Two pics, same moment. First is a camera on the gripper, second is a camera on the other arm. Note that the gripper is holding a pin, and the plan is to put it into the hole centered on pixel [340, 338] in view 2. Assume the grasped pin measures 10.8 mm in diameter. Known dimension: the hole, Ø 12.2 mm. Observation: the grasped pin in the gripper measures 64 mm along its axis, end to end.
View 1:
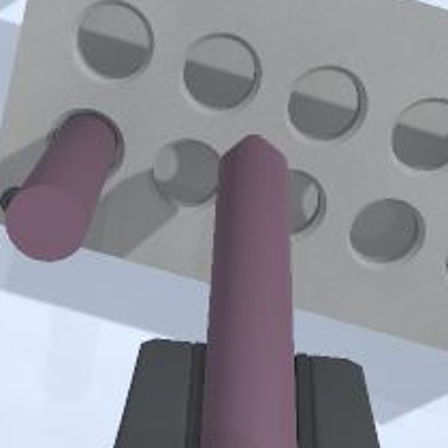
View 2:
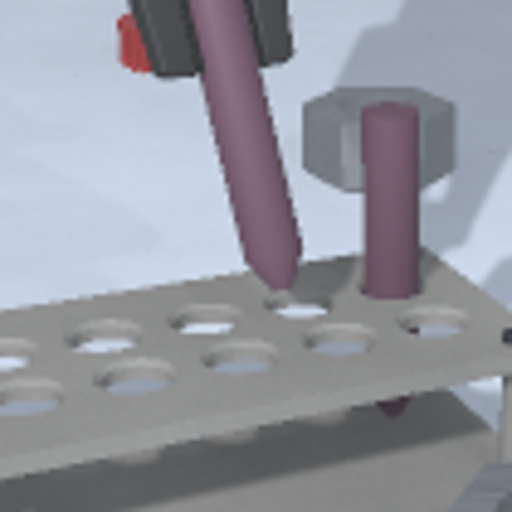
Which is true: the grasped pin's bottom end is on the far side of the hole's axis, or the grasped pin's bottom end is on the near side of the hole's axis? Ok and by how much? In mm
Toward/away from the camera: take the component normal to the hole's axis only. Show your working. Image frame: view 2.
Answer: Leading end at (282, 290), hole at (340, 338)
Gap along the axis ≈ 8.0 mm
Pushed straight in, it lands at (284, 330)
Its miss has a component of 8.7 px to the far side
Scale that way ≈ 2.23 px/mm
Offset = 8.7 / 2.23 = 3.9 mm
So: 3.9 mm to the far side

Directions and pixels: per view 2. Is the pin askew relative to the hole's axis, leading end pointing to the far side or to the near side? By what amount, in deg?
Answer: 21° to the near side
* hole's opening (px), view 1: (219, 75)
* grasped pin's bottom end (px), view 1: (253, 142)
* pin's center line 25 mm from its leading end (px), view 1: (251, 259)
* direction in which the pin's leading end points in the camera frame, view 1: [0.11, -0.73, 0.68]
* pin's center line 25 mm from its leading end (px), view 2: (249, 154)
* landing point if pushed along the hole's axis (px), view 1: (250, 129)
